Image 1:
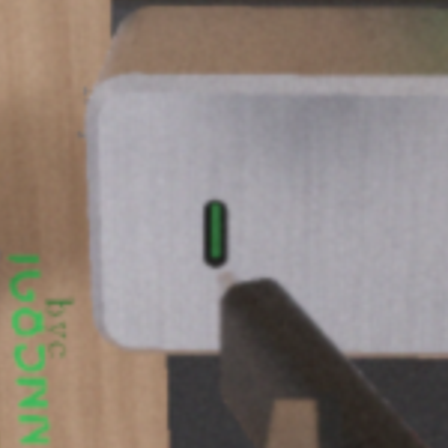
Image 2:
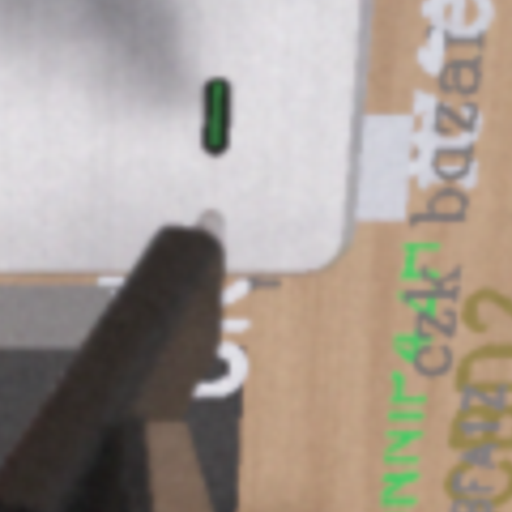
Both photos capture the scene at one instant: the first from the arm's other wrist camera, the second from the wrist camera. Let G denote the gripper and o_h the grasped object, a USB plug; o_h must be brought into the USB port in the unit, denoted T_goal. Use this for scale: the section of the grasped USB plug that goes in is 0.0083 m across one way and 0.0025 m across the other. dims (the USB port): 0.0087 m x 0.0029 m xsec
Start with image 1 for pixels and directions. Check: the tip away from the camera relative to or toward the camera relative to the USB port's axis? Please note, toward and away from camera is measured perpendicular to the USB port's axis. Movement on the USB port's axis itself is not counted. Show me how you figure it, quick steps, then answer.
Image 1: tip at (226, 308), USB port at (215, 234)
Image 2: tip at (212, 248), USB port at (216, 117)
Let g be the gap along the axis, d the offset away from image 1's camera, and s the offset to the right in image 1
s ≈ 1.9 mm
In image 1 it looks 7.1 mm out along the axis: 0.43 g + 0.9 d - 0.01 s = 7.1
In image 2 it looks 11.2 mm out along the axis: 0.42 g - 0.87 d - 0.27 s = 11.2
Solving: g = 22.3 mm, d = -2.7 mm
Answer: Toward
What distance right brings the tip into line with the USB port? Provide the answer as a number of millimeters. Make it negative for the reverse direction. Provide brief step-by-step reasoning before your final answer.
Tip at (226, 308), USB port at (215, 234)
Gap along the axis ≈ 22.4 mm
Pushed straight in, it lands at (233, 213)
Its miss has a component of 16.3 px right
Scale that way ≈ 8.74 px/mm
Offset = 16.3 / 8.74 = 1.9 mm
Answer: -1.9
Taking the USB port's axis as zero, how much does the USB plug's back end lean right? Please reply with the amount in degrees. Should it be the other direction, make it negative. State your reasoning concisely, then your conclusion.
Tip at (226, 308)
10 mm back along its center line: (261, 354)
If it were straight, that would be at (222, 361)
The difference has a component of 38.9 px right
At about 10.95 px/mm, that's 38.9 / 10.95 = 3.6 mm
Its back end leans asin(3.6 / 10) = 21° that way, so its tip points left
Answer: +21
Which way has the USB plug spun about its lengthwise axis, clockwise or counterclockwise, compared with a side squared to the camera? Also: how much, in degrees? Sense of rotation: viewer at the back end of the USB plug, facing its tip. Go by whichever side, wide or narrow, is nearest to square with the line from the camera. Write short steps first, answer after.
Across its tip, its midline runs from (214, 310) to (238, 306)
Square to the camera, that would run from (216, 316) to (236, 300)
So it's rolled about 33° clockwise
Answer: Clockwise, 33°
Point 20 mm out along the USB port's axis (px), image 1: (206, 319)
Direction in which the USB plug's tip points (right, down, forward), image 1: [-0.33, -0.25, 0.91]
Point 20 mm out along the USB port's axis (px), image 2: (235, 209)
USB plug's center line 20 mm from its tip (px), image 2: (140, 369)
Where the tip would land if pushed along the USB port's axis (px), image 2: (194, 141)
